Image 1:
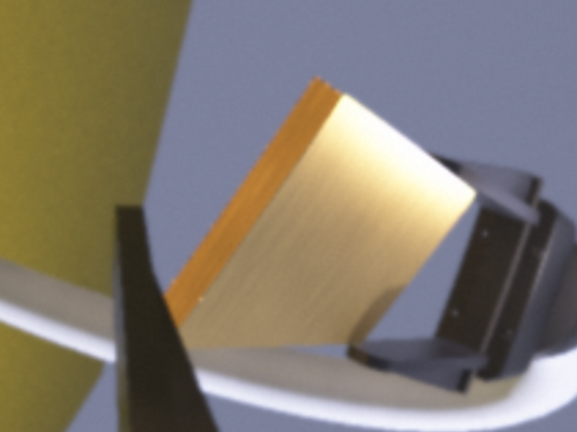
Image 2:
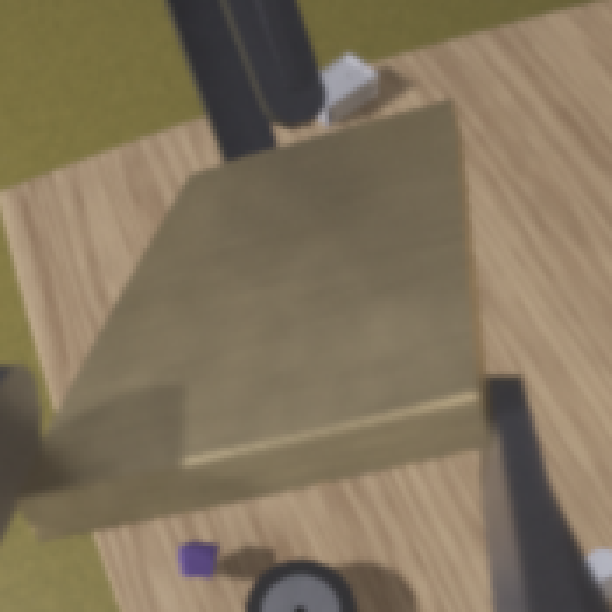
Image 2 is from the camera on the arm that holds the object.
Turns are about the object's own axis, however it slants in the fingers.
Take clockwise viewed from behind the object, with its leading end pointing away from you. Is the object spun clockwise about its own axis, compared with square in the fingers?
No
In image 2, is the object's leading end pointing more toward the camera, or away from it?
Away
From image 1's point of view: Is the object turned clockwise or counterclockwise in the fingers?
Clockwise
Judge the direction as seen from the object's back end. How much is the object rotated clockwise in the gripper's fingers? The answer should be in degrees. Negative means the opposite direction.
-18
